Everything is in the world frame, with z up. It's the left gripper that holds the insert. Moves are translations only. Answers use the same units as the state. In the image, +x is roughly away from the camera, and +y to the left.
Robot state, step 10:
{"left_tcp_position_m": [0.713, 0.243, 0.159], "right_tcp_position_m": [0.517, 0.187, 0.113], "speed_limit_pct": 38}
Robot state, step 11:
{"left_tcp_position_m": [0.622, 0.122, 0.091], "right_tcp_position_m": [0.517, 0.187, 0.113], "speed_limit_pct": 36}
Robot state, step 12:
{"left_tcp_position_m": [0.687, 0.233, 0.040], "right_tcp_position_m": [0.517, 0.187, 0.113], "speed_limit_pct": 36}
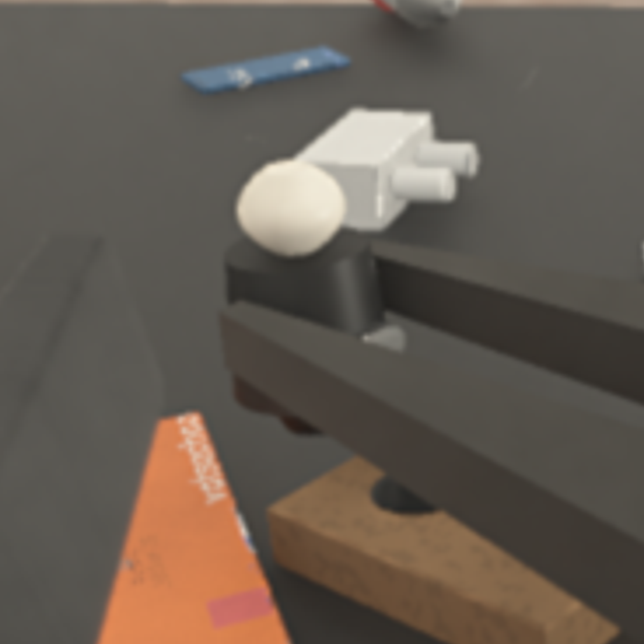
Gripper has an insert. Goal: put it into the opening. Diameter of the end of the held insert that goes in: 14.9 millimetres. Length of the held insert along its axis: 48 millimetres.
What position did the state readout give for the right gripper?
[0.517, 0.187, 0.113]
